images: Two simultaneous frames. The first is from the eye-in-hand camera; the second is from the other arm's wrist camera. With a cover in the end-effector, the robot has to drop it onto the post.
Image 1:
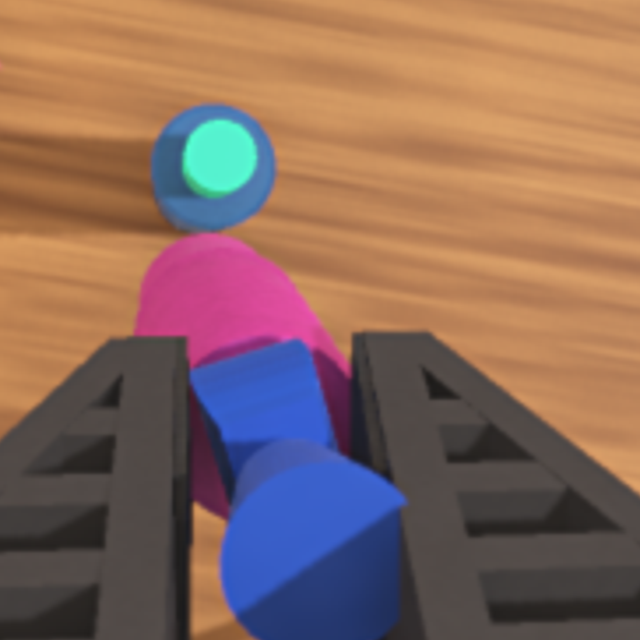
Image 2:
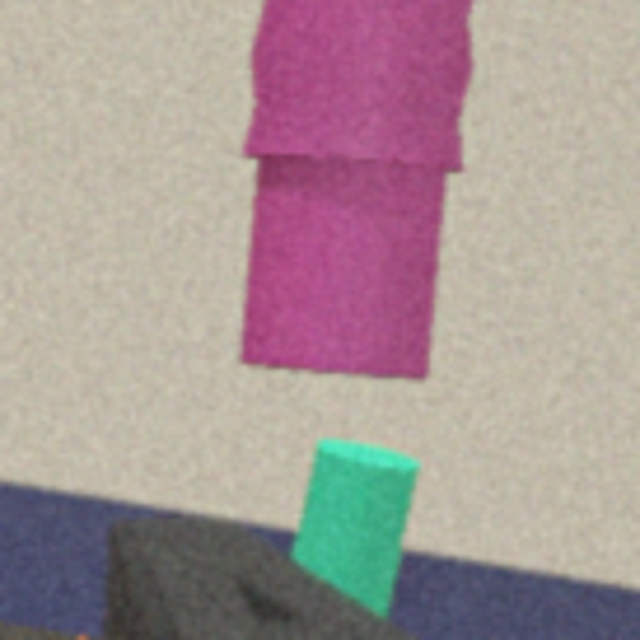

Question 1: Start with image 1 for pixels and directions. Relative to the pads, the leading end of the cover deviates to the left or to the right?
left

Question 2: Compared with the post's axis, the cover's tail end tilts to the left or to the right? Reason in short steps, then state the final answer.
Leading end at (207, 300)
50 mm back along its center line: (270, 444)
If it were straight, that would be at (224, 322)
The difference has a component of 46.6 px to the right
At about 14.27 px/mm, that's 46.6 / 14.27 = 3.3 mm
Its tail end leans asin(3.3 / 50) = 4° that way, so its leading end points to the left
=> right

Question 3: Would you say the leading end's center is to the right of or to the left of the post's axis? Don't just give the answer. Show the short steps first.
Leading end at (207, 300), post at (220, 155)
Gap along the axis ≈ 2.6 mm
Pushed straight on, it lands at (206, 300)
Its miss has a component of 14.1 px to the left
Scale that way ≈ 10.21 px/mm
Offset = 14.1 / 10.21 = 1.4 mm
=> left

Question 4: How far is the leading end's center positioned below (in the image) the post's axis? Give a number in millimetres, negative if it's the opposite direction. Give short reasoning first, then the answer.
Leading end at (207, 300), post at (220, 155)
Gap along the axis ≈ 2.6 mm
Pushed straight on, it lands at (206, 300)
Its miss has a component of 144.3 px toward the bottom of the picture
Scale that way ≈ 10.23 px/mm
Offset = 144.3 / 10.23 = 14.1 mm
=> 14.1

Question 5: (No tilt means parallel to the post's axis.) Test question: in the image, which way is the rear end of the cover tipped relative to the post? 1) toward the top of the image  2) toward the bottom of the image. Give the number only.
2

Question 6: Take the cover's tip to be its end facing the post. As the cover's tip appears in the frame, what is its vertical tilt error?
Tip tilted up
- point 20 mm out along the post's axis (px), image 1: (227, 144)
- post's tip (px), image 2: (368, 453)
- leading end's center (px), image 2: (332, 372)
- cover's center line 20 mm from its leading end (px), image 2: (358, 88)
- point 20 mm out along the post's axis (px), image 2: (433, 156)
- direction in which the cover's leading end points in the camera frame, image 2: [-0.08, 0.99, 0.06]
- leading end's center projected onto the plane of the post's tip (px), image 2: (325, 407)
